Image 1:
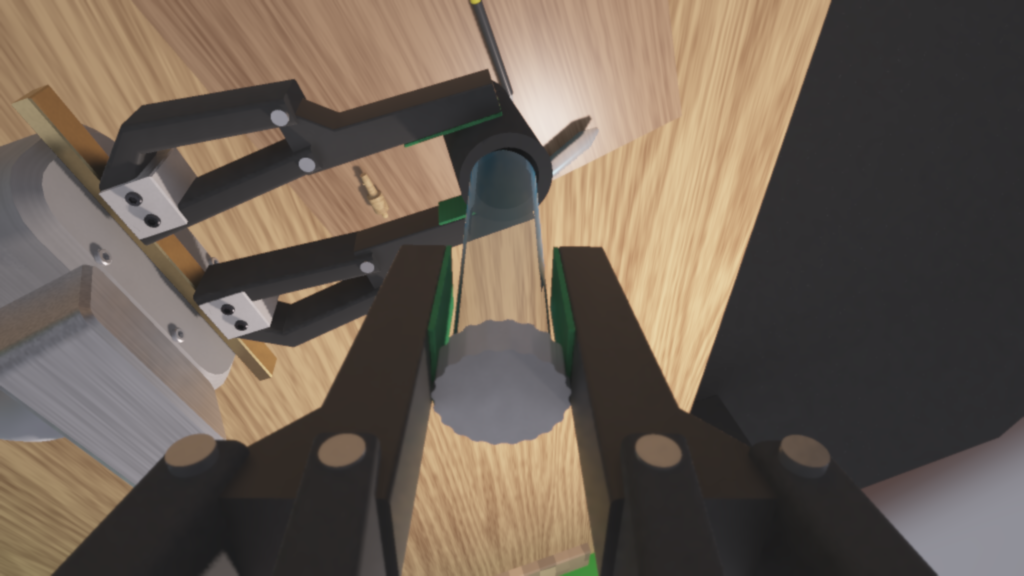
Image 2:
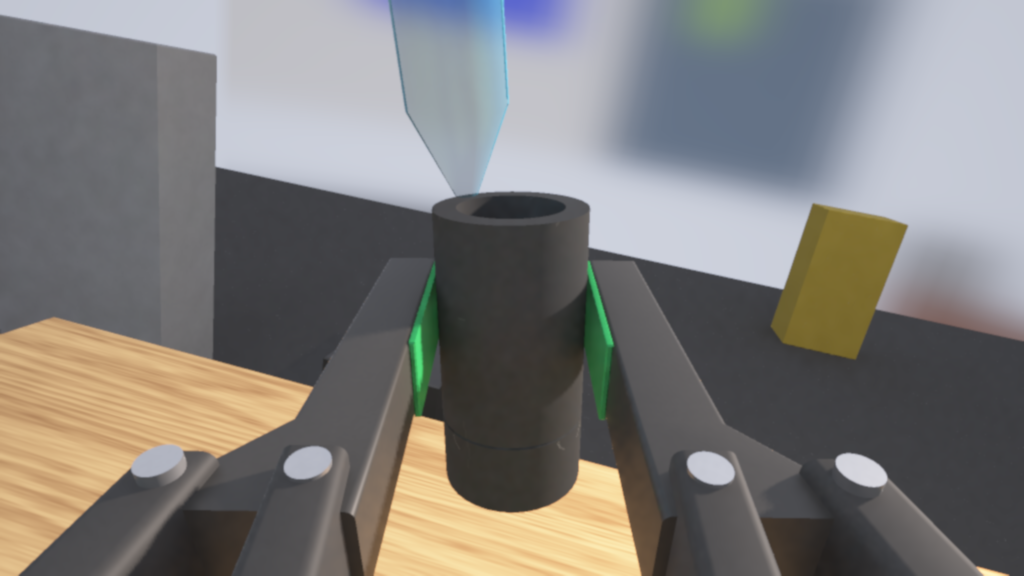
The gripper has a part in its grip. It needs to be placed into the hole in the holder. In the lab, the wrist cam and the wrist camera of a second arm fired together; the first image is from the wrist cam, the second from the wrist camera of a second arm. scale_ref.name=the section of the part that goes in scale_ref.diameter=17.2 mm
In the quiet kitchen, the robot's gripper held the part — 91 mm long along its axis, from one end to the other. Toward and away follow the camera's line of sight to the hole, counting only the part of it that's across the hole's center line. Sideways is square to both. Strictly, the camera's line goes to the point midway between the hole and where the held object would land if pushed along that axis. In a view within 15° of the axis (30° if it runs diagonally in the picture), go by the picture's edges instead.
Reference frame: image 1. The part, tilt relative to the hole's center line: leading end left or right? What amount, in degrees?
Right, 11°

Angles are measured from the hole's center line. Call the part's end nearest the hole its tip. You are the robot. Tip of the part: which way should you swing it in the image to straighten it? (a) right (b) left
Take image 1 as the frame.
b

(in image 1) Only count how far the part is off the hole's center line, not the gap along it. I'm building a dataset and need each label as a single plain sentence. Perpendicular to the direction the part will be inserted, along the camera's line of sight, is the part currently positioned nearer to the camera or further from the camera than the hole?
It is positioned nearer to the camera.

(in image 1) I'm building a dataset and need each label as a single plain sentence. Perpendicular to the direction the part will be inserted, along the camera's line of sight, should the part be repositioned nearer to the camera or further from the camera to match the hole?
It should be repositioned further from the camera.

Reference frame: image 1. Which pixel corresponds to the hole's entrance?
(506, 179)

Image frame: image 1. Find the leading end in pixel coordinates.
(503, 157)

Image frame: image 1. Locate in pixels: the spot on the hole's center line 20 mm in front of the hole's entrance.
(522, 211)

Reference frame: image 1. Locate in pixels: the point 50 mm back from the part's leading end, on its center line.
(502, 254)

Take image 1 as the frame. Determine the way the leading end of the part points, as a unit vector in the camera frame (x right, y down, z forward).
[-0.01, -0.60, 0.80]

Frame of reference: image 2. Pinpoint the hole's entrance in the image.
(511, 206)

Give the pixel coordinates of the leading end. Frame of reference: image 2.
(466, 193)

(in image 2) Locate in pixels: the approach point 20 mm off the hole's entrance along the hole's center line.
(510, 87)

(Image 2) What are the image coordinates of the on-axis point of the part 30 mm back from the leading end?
(447, 7)

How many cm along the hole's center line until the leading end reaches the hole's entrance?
0.2 cm

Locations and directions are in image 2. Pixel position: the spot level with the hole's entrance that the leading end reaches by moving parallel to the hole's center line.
(466, 205)

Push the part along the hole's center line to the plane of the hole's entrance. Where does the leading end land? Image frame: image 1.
(501, 154)

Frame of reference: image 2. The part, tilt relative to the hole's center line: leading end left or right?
Right

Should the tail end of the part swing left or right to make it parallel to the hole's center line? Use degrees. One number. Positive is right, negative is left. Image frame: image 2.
3
